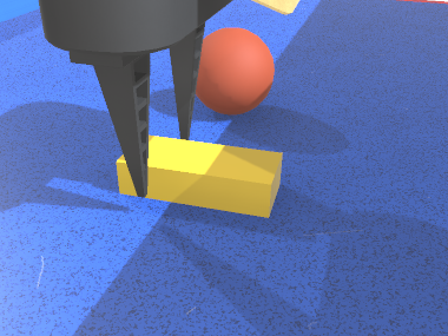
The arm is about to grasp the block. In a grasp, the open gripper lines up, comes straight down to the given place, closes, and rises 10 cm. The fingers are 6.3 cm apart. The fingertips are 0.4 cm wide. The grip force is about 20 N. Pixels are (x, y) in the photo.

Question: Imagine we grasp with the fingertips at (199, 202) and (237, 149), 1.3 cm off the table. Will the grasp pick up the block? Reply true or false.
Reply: true
